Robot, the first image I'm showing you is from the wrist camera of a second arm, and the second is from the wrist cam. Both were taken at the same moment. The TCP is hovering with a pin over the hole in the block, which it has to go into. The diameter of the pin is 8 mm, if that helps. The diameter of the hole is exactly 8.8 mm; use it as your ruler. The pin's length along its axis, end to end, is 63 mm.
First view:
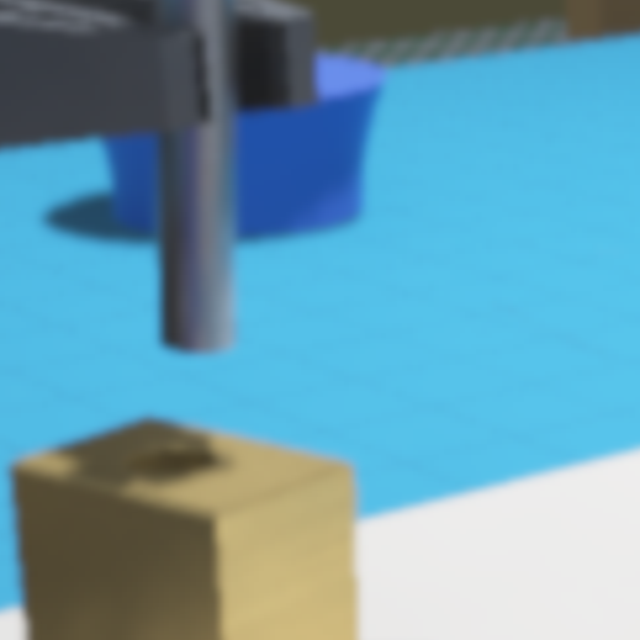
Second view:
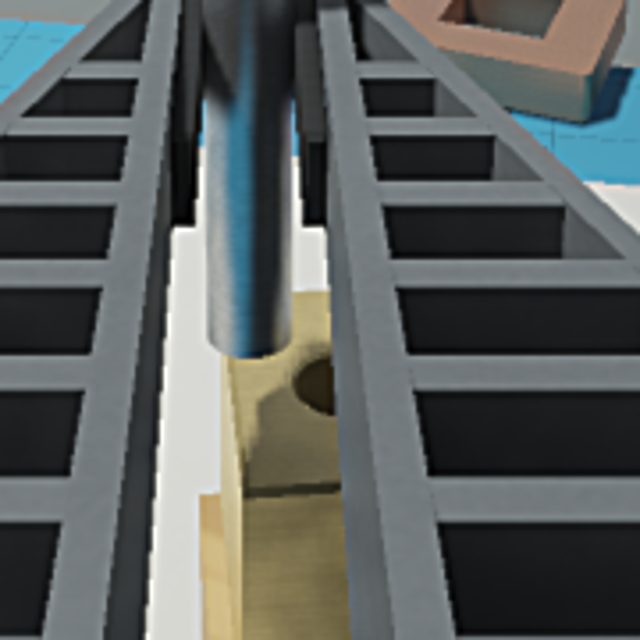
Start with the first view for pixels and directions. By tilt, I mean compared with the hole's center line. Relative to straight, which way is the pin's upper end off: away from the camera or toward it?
Its upper end is off toward the camera.
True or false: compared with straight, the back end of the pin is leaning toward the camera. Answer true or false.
true
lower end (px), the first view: [197, 342]
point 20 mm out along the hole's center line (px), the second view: [344, 199]
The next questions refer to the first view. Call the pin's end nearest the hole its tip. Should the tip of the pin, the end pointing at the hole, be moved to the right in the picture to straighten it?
Yes
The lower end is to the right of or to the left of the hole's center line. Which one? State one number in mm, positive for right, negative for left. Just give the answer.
+3
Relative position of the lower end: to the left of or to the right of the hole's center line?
right
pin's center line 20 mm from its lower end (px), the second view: [249, 130]
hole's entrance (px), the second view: [340, 382]
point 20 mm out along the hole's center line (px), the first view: [158, 259]
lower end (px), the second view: [249, 333]
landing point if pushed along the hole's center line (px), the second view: [249, 418]
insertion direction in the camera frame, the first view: [0.01, 0.90, 0.44]
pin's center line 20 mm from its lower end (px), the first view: [195, 144]
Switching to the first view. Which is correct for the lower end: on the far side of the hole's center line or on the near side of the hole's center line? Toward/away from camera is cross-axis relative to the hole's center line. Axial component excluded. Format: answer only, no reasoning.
far side
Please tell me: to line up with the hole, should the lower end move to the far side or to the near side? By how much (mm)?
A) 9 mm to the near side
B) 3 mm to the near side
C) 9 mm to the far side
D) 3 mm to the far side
A
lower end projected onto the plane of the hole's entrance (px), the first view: [202, 430]
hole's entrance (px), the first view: [170, 459]
